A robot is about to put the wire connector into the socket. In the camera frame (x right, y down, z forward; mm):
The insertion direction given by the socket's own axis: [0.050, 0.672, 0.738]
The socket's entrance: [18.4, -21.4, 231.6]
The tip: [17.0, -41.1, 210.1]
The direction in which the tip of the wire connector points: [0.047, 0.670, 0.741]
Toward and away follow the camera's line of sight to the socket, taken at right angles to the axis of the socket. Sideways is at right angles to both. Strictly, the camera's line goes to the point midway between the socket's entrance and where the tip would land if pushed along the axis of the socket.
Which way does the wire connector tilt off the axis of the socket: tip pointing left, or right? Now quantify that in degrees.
0°

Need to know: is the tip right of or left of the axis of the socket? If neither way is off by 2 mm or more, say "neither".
neither

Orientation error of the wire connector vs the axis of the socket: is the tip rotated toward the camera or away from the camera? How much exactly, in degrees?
0°
